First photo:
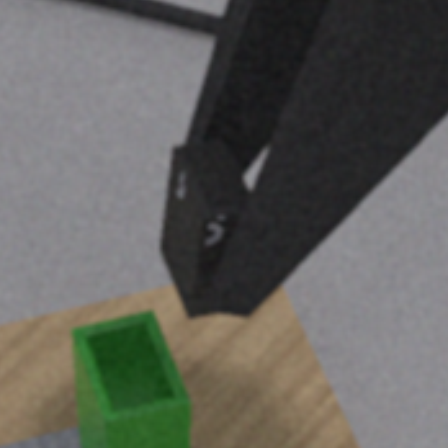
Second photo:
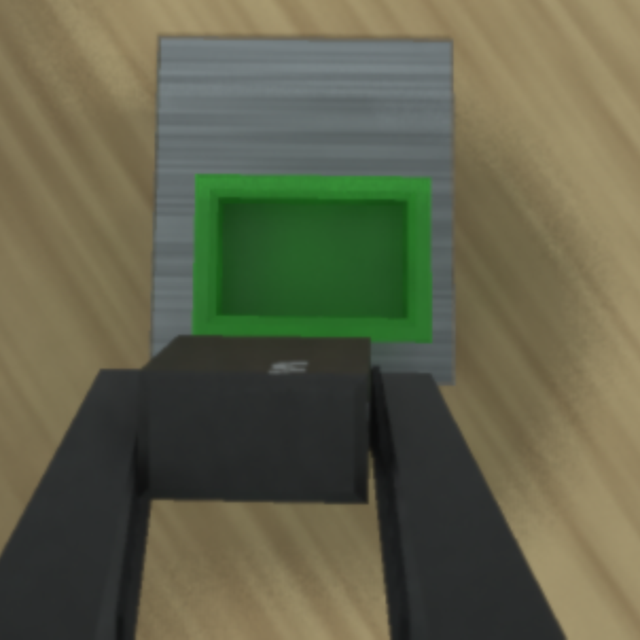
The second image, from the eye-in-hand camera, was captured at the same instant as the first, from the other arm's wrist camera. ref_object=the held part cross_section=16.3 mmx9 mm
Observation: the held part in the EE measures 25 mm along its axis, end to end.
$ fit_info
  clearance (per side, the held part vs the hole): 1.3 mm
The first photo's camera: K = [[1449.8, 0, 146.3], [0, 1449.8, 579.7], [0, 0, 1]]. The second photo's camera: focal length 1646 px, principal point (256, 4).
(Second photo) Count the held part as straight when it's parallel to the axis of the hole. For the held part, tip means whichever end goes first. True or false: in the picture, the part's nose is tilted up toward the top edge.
True
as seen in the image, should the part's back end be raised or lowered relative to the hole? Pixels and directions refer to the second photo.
it should be raised.
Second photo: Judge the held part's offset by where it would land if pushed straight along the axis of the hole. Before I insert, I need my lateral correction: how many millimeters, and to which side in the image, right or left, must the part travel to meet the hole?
3 mm, right
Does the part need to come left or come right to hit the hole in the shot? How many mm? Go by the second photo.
Right, 3 mm
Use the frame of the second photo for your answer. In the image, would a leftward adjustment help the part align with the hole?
No
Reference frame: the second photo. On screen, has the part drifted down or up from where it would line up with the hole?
Down
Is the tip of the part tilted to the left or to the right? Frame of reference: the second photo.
The tip is tilted to the right.
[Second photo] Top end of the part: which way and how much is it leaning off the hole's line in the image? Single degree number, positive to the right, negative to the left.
-2°
